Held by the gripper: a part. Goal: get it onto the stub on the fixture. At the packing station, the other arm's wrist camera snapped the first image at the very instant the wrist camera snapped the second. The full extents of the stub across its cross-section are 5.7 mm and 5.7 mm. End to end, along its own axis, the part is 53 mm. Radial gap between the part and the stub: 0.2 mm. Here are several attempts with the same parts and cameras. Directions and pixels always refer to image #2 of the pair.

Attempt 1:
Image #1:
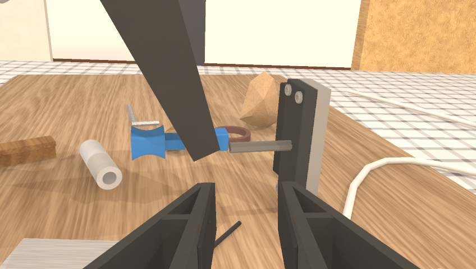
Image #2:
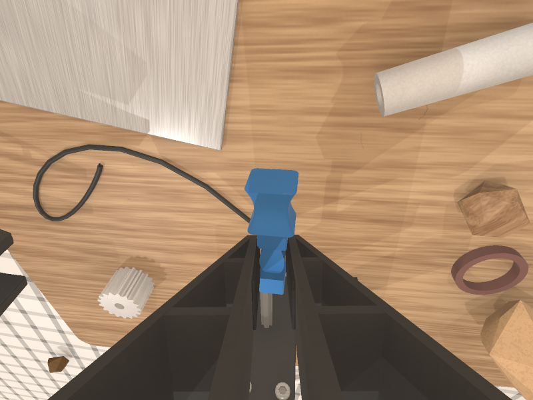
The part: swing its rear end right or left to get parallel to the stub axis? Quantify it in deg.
0°
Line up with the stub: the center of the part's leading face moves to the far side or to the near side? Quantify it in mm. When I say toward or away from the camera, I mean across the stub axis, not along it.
far side, 4 mm
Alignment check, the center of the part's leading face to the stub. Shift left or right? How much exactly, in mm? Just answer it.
left, 3 mm
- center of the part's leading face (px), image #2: (272, 283)
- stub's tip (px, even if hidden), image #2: (265, 277)

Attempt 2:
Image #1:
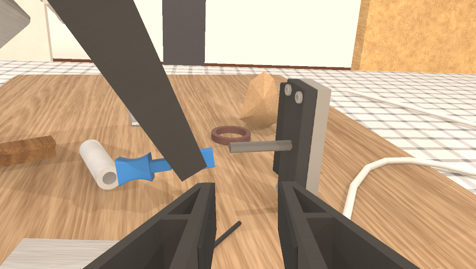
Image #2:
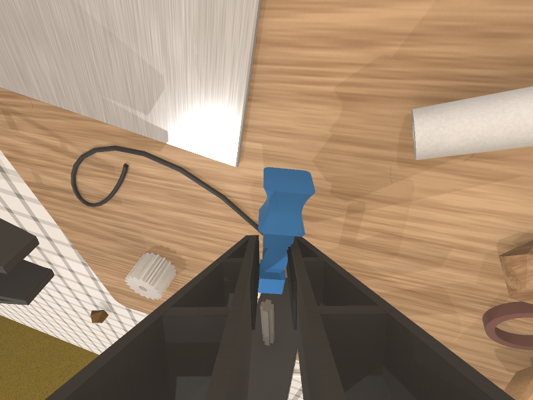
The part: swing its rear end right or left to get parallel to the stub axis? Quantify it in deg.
left, 8°
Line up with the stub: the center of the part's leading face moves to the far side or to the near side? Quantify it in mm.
near side, 5 mm
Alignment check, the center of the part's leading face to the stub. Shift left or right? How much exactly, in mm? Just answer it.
left, 2 mm
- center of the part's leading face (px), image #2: (269, 283)
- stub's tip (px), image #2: (267, 305)

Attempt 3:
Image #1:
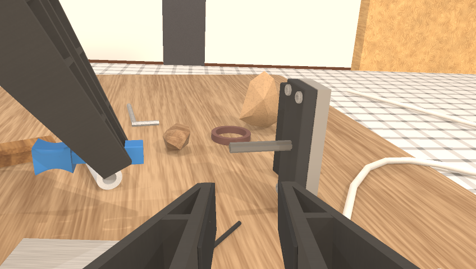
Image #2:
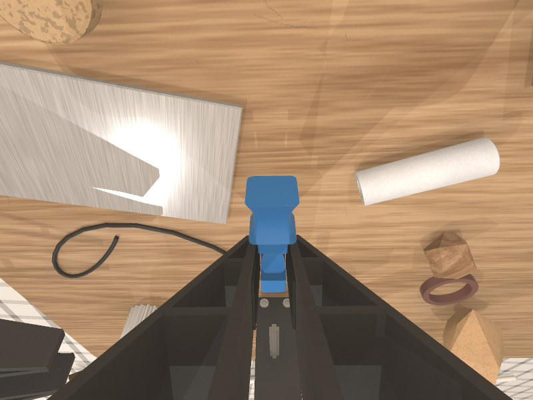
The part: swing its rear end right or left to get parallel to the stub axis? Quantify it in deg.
0°
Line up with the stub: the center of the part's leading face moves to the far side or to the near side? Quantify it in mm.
0 mm
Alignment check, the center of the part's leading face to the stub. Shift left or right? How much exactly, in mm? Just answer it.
0 mm
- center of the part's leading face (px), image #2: (273, 281)
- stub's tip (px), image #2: (274, 328)

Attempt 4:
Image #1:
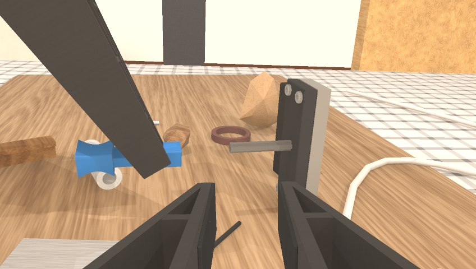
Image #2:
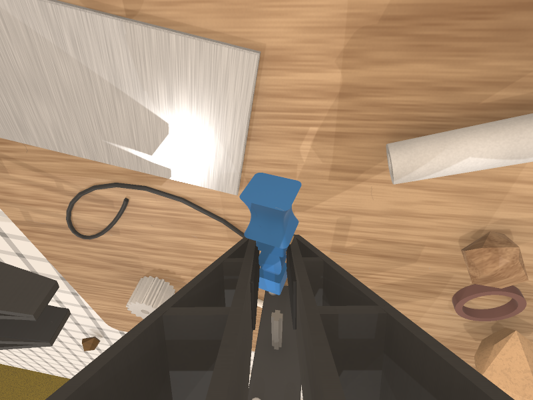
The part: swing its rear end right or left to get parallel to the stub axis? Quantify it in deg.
0°
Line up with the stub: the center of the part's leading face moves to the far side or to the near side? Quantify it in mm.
near side, 2 mm
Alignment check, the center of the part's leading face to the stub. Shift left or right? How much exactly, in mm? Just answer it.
right, 2 mm
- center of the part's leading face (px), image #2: (272, 281)
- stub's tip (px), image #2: (277, 315)

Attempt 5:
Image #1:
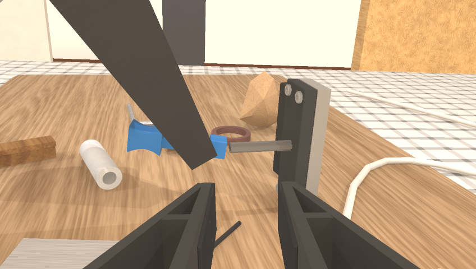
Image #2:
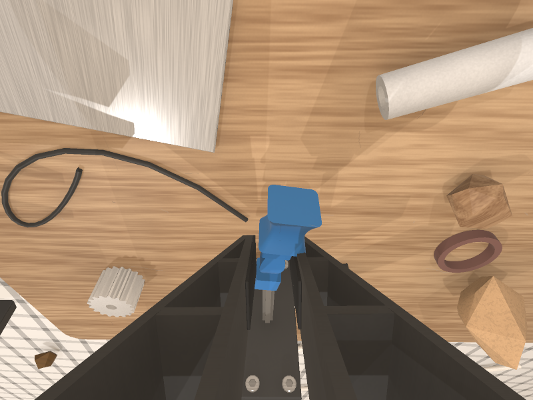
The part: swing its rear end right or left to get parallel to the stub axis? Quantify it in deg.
left, 9°
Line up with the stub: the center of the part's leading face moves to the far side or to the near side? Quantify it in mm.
far side, 1 mm
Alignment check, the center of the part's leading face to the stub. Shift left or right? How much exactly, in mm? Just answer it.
right, 2 mm
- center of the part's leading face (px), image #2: (265, 279)
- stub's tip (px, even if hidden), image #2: (268, 280)

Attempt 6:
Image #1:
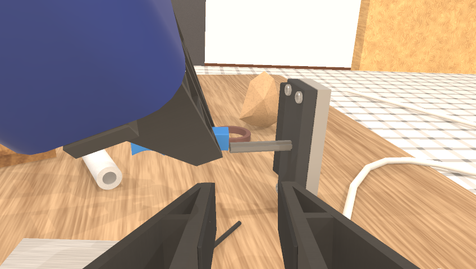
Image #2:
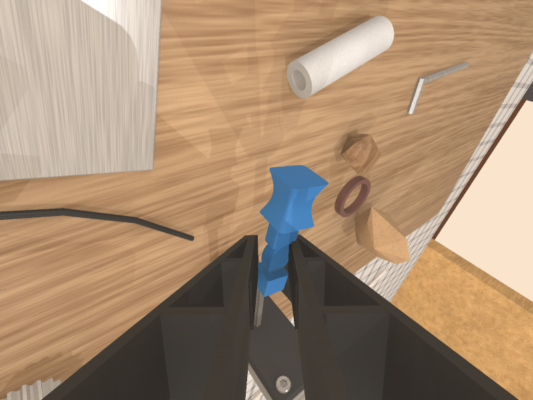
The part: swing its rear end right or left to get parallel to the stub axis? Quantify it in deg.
left, 7°
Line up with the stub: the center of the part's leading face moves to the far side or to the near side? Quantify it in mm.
far side, 4 mm
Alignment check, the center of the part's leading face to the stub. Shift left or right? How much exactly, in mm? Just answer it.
left, 4 mm
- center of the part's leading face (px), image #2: (267, 284)
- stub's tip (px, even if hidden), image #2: (259, 277)
